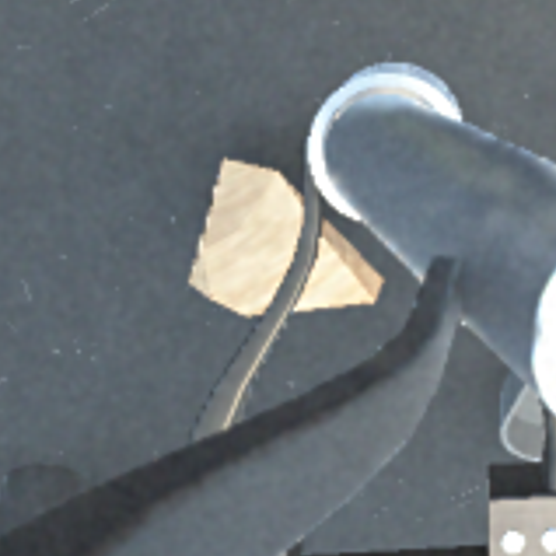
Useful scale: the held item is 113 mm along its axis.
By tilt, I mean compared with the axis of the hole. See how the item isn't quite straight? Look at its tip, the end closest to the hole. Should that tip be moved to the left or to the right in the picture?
Right
